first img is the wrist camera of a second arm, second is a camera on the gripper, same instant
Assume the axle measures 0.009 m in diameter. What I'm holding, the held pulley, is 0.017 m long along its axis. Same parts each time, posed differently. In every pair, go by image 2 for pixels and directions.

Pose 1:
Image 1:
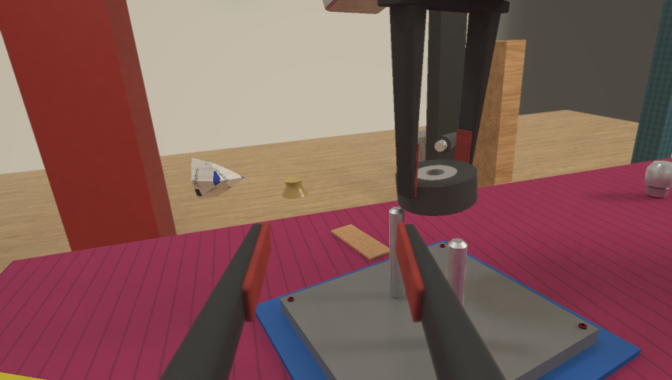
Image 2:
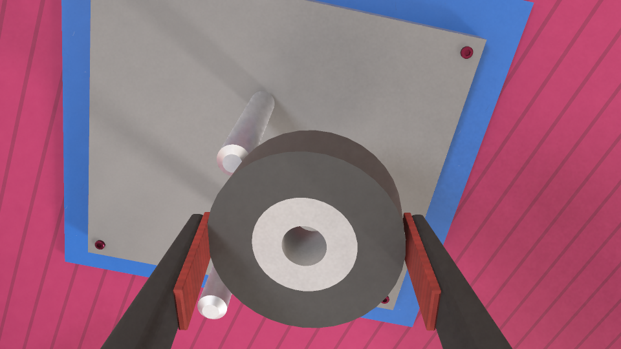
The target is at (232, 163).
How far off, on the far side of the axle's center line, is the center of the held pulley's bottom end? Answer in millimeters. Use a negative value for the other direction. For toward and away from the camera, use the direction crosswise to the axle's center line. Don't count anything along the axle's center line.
7
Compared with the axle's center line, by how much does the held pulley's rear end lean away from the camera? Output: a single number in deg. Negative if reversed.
-1

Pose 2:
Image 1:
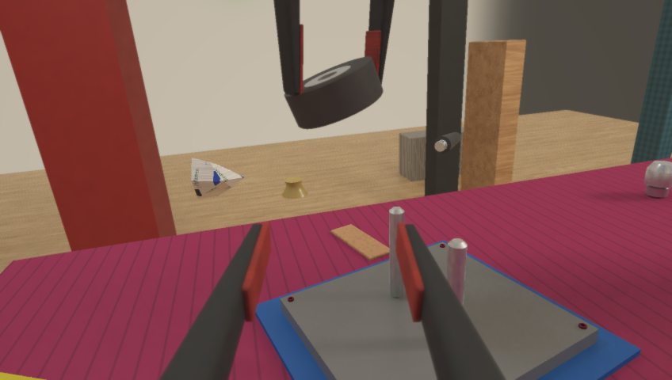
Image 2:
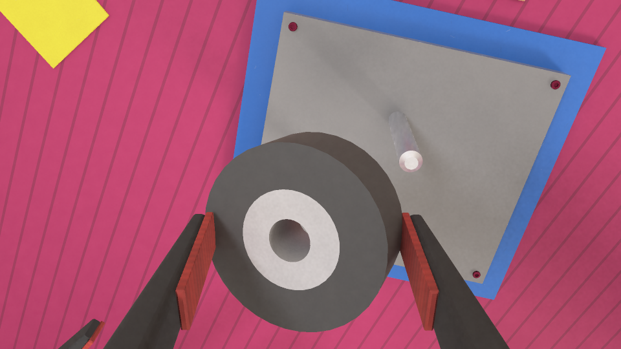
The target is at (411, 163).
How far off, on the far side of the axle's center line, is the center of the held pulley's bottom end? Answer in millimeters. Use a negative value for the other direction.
-12
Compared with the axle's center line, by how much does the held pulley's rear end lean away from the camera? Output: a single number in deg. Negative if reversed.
-11

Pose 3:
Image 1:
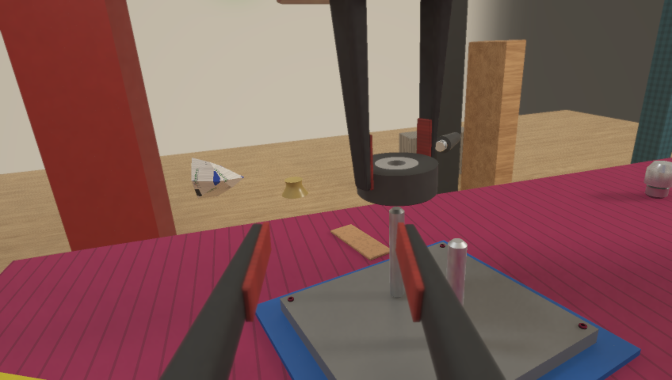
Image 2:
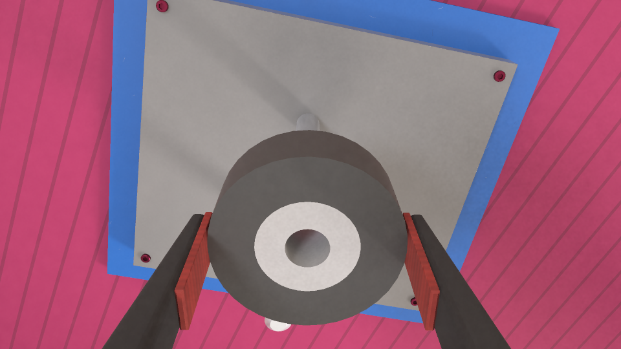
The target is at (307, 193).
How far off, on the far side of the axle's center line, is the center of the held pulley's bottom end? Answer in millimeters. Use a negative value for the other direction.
0
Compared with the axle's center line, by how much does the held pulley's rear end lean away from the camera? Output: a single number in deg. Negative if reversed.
0

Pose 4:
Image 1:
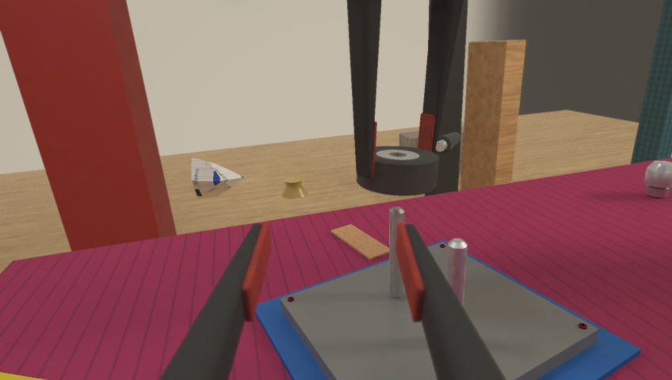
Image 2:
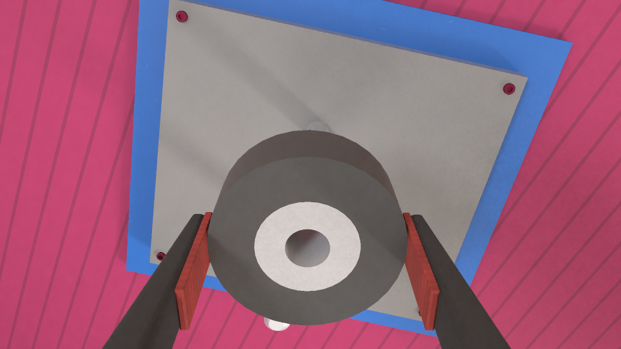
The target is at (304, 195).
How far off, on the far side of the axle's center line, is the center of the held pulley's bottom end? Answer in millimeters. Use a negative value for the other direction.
-3
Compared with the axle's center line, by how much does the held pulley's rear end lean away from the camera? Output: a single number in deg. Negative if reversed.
1
